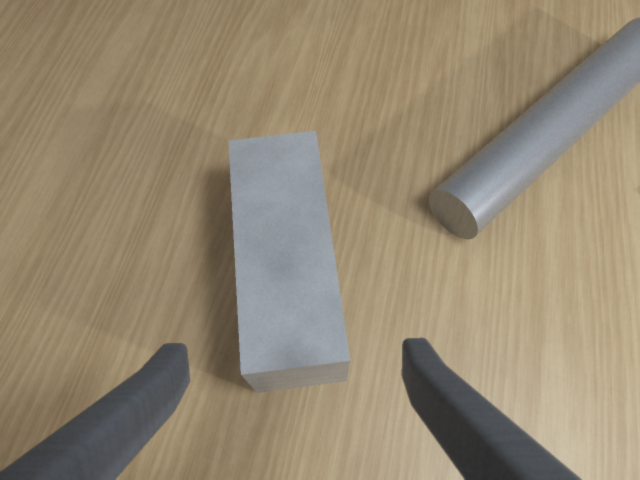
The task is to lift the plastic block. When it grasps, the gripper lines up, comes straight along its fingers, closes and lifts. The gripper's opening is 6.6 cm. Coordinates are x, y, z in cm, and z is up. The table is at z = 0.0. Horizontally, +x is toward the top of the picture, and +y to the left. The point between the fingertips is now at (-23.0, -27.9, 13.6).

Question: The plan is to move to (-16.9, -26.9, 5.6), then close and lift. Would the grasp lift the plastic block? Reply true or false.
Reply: true

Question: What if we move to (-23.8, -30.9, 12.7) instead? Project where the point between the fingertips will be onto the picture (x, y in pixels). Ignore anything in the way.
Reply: (391, 393)
